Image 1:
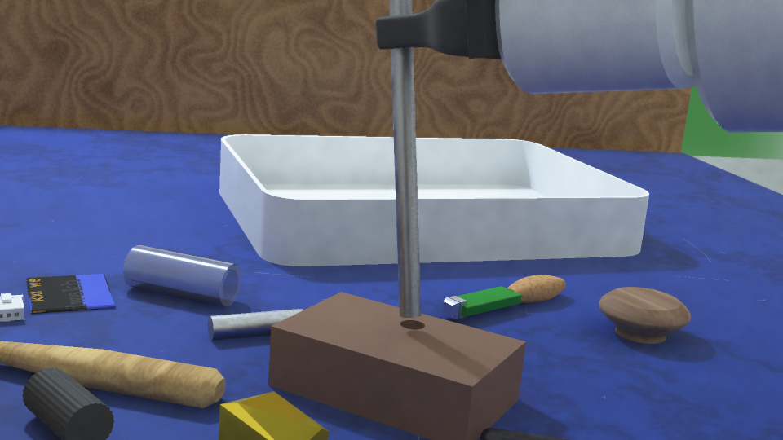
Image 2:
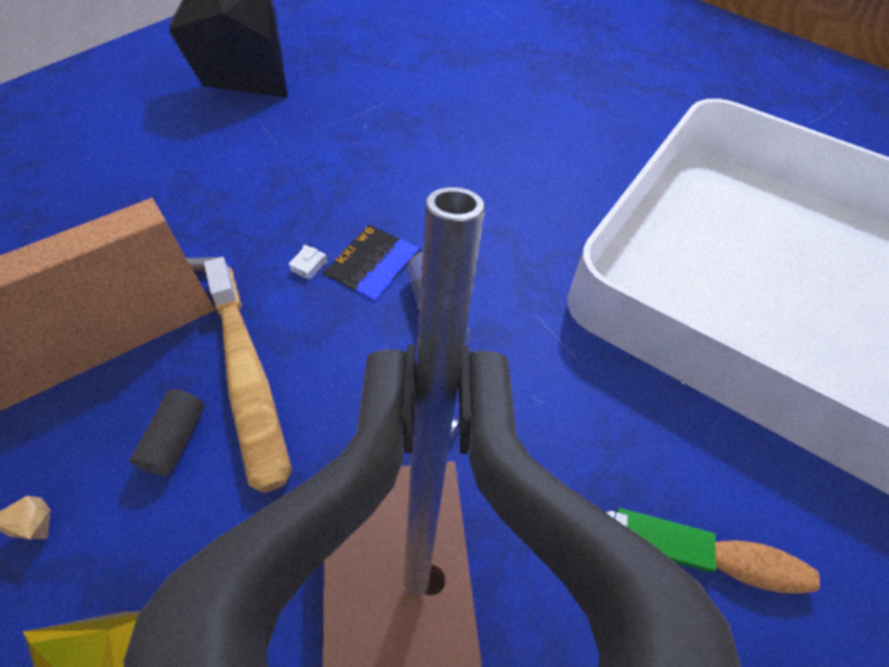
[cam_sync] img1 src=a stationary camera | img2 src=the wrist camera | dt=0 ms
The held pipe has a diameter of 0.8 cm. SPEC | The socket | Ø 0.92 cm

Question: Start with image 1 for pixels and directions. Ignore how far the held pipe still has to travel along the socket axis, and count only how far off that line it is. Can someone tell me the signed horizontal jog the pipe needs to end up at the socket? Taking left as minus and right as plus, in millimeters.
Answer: +1.1 mm

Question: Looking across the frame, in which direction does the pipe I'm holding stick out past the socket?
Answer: To the left.

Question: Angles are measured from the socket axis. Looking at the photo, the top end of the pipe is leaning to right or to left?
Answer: left

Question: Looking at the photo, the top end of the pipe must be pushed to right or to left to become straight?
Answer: right

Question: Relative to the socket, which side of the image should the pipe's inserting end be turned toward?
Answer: Left

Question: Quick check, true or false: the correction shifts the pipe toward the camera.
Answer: False

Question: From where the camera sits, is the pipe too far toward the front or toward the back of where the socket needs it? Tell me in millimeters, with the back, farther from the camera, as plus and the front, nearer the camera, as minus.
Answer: -5.0 mm

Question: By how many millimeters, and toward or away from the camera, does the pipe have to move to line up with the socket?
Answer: 5.0 mm away from the camera.

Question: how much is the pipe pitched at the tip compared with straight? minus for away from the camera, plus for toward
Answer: +8°

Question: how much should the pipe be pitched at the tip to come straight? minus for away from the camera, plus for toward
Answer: -8°

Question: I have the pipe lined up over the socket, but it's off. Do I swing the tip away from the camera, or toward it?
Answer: Away from the camera.
